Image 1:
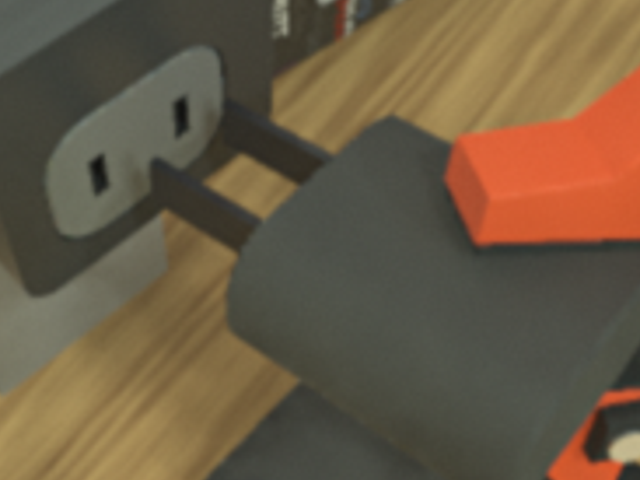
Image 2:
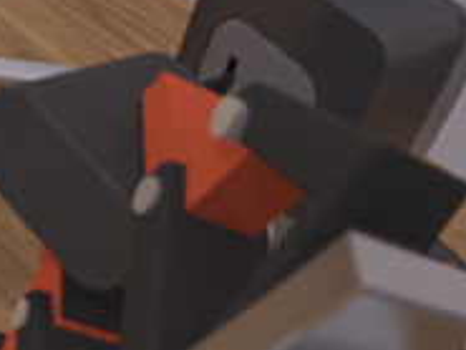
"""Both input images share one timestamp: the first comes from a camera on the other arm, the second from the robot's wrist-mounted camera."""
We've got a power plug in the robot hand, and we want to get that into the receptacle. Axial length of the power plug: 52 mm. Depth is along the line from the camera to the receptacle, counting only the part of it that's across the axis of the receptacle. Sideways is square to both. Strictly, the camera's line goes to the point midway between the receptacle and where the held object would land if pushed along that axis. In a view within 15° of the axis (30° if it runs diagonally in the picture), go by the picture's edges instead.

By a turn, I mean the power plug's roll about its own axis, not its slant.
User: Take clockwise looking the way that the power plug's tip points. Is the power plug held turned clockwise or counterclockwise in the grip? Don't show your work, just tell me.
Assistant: Counterclockwise
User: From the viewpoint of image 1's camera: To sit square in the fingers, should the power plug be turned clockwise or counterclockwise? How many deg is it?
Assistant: Clockwise, 9.7 degrees
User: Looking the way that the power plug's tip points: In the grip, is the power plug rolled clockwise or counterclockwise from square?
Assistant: Counterclockwise
